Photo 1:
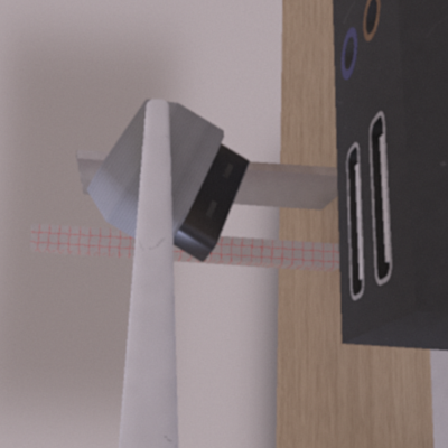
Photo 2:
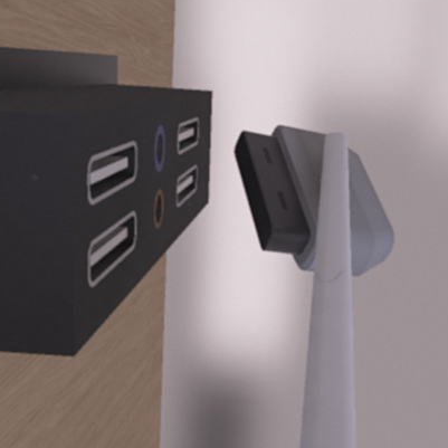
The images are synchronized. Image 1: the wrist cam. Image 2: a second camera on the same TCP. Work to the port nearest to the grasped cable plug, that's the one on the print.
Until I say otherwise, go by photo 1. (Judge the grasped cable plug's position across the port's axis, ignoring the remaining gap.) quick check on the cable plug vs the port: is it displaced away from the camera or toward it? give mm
toward the camera, 1.4 mm
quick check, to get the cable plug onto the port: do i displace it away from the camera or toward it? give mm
away from the camera, 1.4 mm
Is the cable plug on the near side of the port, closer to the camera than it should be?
Yes
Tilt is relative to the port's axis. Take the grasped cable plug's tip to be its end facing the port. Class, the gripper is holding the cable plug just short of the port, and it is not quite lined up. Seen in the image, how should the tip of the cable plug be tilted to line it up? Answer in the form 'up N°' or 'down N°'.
up 27°
